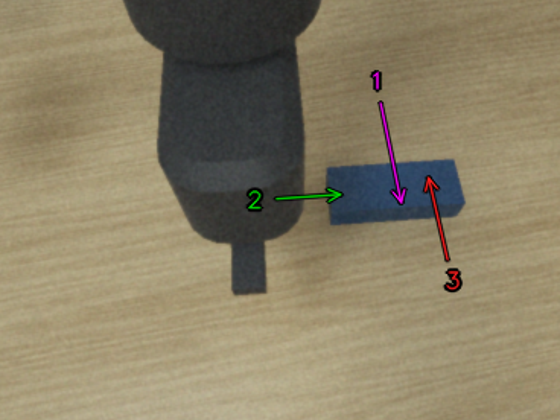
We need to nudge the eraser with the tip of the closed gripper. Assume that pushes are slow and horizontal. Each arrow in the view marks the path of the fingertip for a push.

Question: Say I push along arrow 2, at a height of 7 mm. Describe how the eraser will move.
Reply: It slides along with almost no turn.
